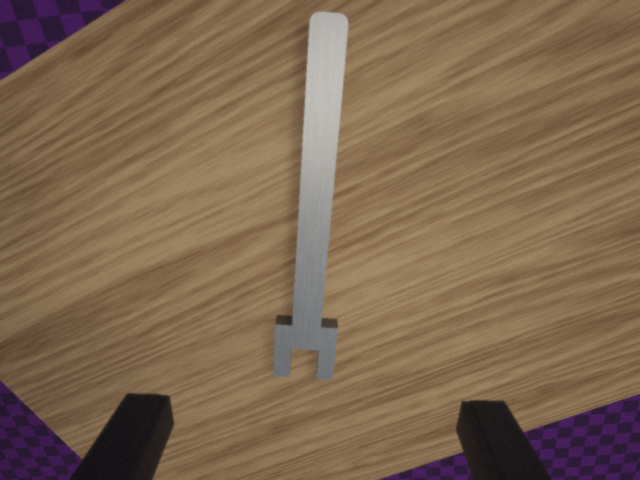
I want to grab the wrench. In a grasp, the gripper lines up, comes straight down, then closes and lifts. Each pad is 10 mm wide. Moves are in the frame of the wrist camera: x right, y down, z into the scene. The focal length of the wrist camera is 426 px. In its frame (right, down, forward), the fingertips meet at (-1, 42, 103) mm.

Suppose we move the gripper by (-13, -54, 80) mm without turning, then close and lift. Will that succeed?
Yes

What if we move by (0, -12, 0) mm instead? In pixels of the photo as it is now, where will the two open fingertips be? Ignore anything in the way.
(172, 359) and (457, 365)
